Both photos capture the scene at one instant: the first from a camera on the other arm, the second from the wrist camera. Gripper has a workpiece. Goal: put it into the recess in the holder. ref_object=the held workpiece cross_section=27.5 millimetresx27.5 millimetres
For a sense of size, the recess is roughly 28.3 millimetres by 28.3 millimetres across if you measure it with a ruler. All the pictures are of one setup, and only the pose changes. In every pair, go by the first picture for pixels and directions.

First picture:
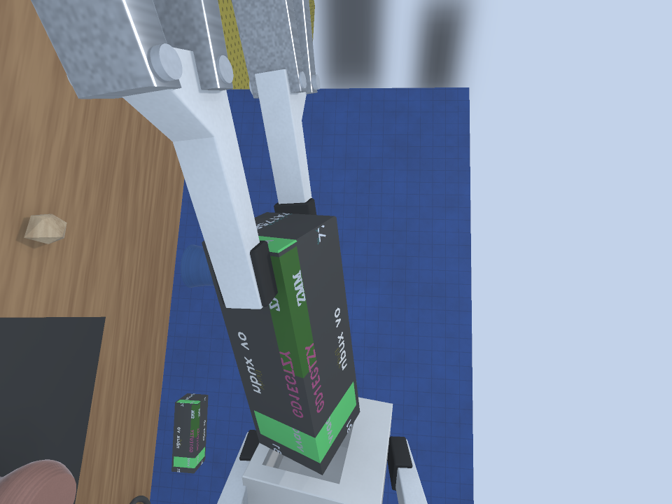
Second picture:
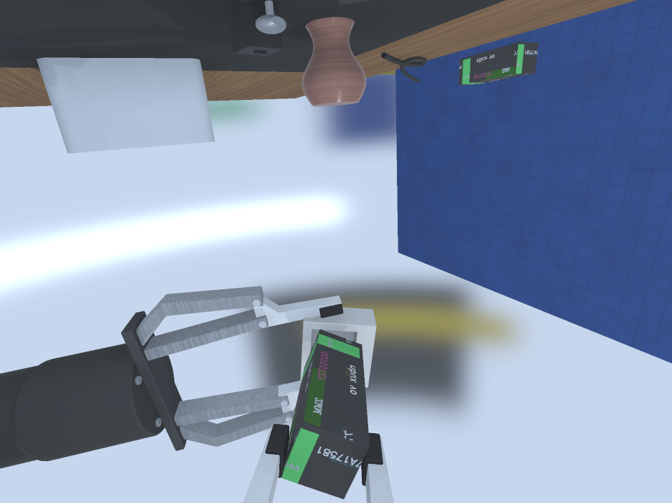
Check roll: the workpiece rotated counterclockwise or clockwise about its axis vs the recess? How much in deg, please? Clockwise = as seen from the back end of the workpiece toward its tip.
clockwise, 16°
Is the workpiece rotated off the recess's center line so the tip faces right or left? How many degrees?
right, 7°
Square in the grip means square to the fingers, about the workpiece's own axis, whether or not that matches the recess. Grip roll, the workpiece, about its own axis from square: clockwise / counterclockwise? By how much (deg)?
clockwise, 16°
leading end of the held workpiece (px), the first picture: (311, 427)
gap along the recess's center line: 6.0 mm

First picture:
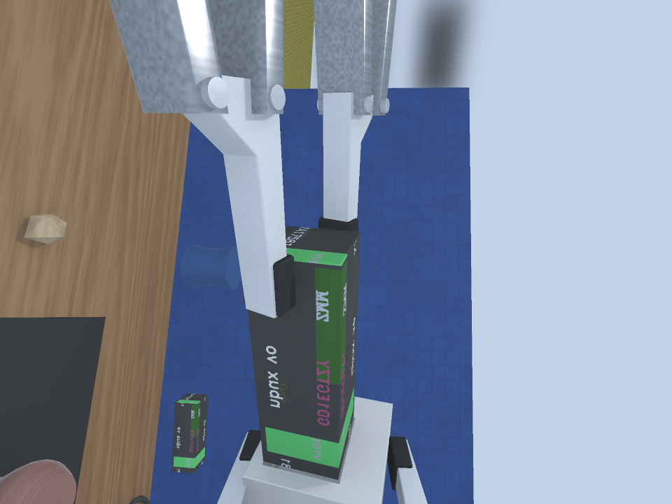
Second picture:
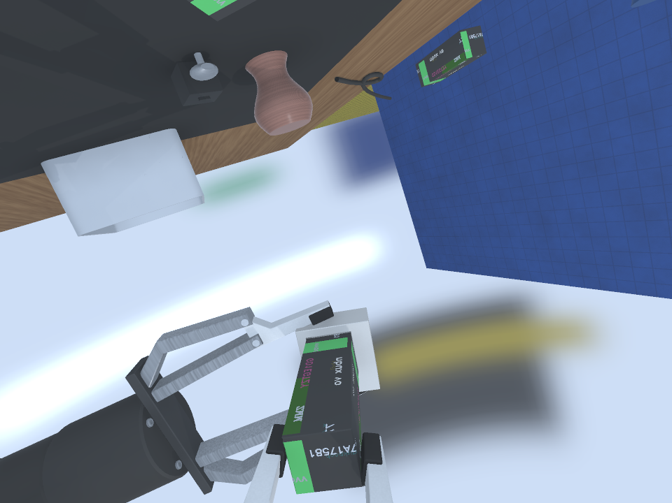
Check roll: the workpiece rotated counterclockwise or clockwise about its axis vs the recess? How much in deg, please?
0°
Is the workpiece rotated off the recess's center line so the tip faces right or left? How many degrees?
0°
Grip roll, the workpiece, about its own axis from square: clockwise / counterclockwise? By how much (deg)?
counterclockwise, 15°
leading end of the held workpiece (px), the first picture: (311, 437)
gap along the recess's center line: 0.6 mm

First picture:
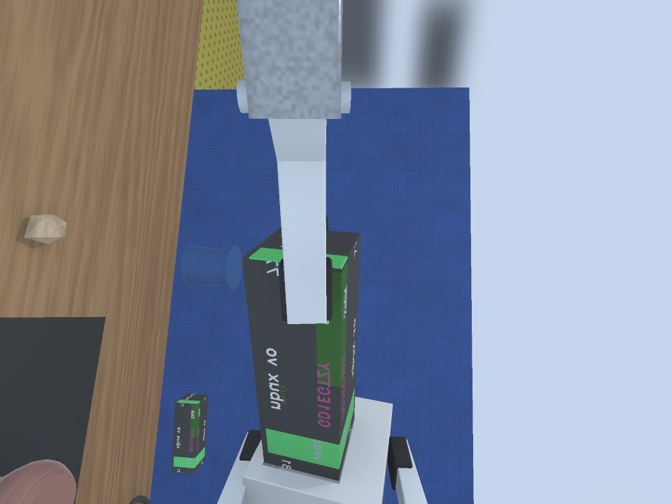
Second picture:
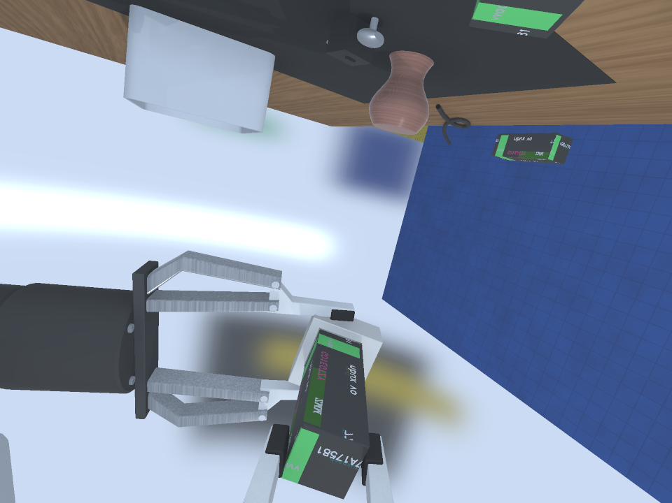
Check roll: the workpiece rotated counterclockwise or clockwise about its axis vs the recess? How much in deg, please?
0°
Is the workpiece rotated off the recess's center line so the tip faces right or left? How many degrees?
0°
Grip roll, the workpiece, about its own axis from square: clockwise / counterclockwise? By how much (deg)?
clockwise, 17°
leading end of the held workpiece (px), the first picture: (312, 438)
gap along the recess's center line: 0.3 mm

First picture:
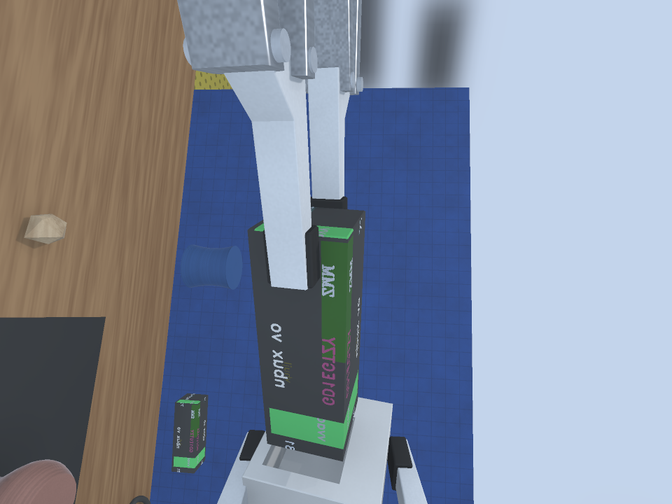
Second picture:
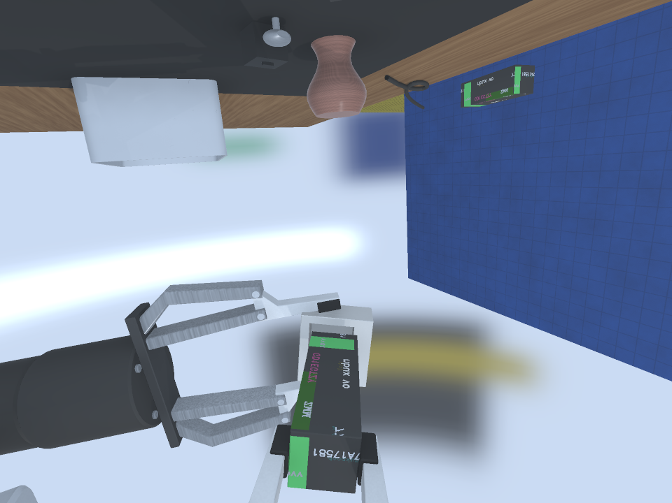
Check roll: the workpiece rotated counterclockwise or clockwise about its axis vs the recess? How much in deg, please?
0°
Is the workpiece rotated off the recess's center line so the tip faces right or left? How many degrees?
0°
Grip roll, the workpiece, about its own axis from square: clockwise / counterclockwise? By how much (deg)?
0°
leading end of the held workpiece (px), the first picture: (315, 421)
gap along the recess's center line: 7.2 mm

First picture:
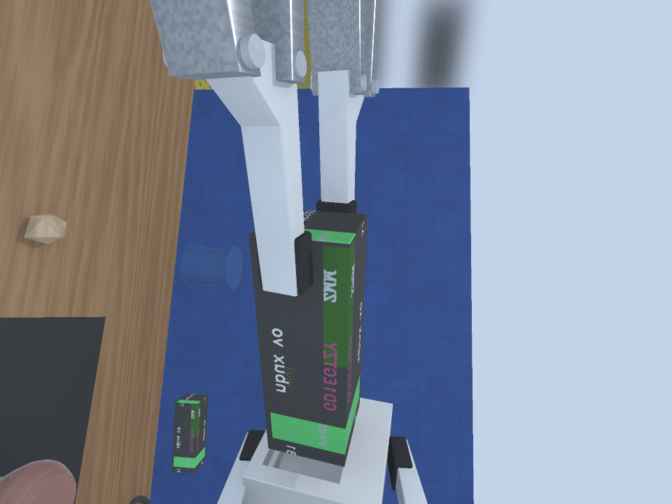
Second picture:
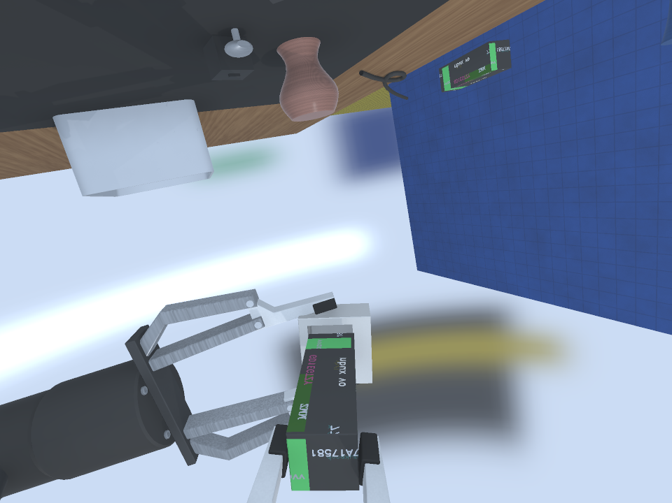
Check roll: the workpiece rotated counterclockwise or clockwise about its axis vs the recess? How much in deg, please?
0°
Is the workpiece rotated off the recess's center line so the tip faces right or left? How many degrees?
0°
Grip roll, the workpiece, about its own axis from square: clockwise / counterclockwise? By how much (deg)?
counterclockwise, 7°
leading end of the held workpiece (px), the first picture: (317, 425)
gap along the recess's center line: 6.3 mm

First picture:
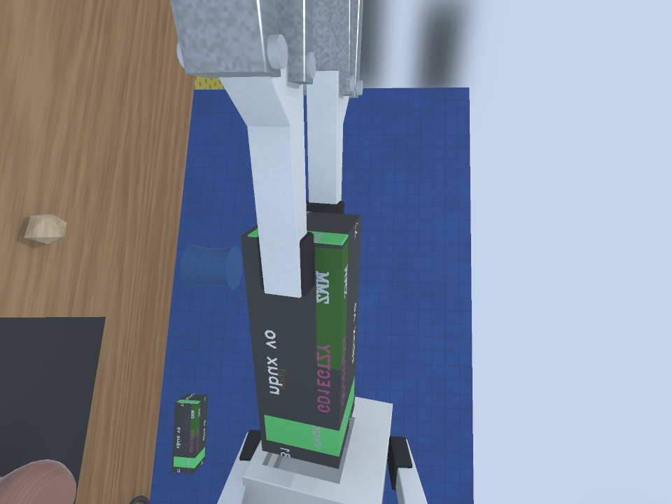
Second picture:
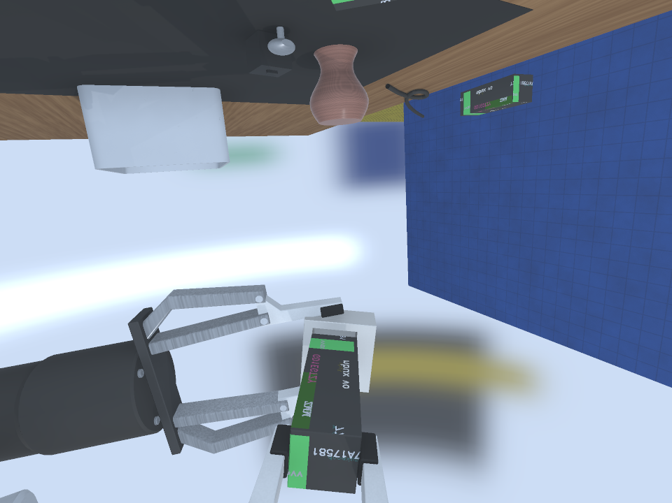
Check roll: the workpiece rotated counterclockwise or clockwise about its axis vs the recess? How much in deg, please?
0°
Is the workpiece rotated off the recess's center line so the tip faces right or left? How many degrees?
0°
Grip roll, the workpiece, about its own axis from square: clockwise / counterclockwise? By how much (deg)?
0°
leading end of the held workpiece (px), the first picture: (311, 427)
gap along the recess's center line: 6.2 mm
